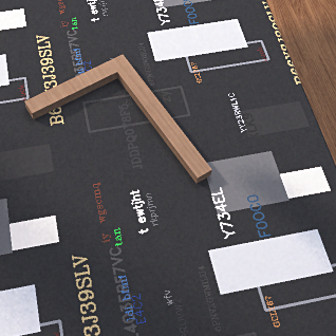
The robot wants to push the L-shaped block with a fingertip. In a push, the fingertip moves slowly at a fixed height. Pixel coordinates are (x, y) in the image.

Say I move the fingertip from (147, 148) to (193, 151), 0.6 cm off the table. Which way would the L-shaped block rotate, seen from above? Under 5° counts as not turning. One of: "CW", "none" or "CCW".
CCW

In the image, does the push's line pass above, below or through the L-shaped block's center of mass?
Below it
